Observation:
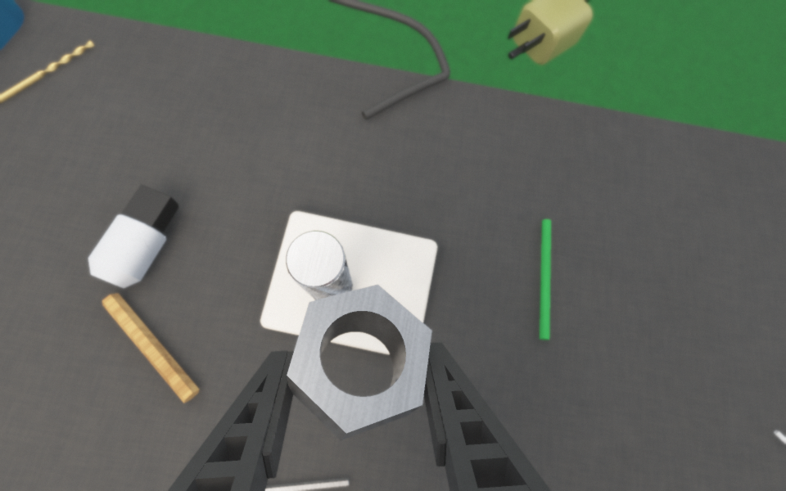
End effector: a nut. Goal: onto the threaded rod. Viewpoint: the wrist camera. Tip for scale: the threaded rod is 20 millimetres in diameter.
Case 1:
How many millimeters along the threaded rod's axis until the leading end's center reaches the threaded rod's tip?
Can't tell exactly when looking along the axis: probably 3 to 17 mm. A side view would help.
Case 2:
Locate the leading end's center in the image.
(356, 368)
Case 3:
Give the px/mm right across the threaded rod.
3.1
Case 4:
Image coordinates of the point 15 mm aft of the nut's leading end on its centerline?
(362, 353)
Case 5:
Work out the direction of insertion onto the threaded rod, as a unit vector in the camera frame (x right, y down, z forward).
[-0.06, 0.24, 0.97]
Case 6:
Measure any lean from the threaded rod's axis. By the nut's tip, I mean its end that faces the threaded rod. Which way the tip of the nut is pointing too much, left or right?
It points too much to the left.
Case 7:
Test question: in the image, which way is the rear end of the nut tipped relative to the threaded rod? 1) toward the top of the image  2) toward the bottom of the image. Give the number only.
1
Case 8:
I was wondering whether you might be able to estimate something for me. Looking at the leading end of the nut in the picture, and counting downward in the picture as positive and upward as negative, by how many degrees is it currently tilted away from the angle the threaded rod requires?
+16°
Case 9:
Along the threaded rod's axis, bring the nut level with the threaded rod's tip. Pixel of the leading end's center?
(357, 366)
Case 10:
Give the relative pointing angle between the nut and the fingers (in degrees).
54°
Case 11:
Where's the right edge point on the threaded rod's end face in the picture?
(343, 258)
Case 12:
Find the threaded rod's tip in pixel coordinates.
(315, 258)
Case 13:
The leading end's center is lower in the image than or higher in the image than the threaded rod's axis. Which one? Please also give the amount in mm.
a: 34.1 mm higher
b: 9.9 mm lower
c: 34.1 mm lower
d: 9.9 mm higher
c
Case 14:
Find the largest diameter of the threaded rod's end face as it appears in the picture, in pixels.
56 px
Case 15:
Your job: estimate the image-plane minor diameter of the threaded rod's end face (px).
54 px
